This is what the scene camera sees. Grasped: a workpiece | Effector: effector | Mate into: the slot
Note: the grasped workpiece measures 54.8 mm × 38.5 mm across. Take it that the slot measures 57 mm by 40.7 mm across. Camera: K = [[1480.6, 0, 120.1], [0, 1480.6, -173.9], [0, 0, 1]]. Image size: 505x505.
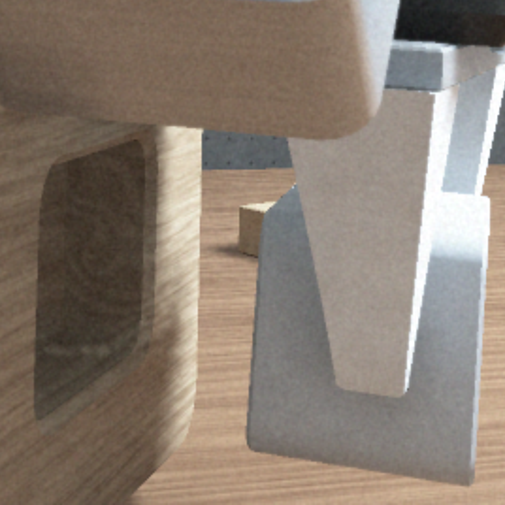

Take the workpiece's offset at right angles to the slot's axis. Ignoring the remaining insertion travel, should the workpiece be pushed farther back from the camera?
No.
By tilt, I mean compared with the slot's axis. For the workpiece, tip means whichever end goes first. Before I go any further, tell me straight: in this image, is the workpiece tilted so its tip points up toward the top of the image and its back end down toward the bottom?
Yes
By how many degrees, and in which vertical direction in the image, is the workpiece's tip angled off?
2° up
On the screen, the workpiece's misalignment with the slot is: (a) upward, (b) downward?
(b) downward
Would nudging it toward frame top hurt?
No
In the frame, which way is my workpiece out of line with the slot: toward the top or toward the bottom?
bottom
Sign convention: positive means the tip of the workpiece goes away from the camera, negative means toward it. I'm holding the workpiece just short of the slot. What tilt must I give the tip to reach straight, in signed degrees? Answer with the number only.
6
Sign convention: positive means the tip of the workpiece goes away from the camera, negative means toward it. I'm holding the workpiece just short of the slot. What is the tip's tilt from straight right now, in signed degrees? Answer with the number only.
-6
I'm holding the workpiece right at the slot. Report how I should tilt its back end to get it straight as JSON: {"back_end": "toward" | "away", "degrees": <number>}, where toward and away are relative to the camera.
{"back_end": "toward", "degrees": 6}
